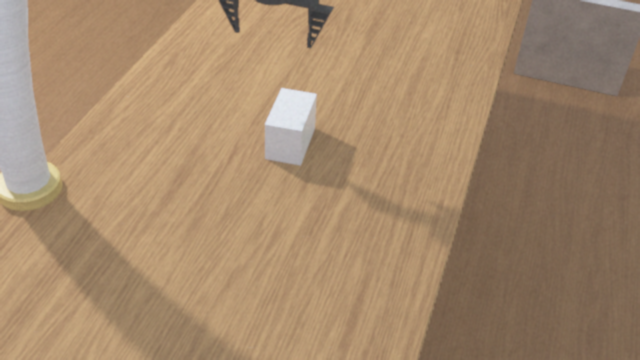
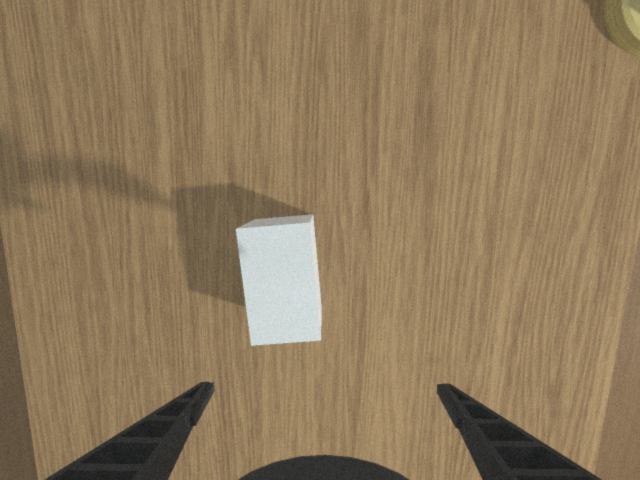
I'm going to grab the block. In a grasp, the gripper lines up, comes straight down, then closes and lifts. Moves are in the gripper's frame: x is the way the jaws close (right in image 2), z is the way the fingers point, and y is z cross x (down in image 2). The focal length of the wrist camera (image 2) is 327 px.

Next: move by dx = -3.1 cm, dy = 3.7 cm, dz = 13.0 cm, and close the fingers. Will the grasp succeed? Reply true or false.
false
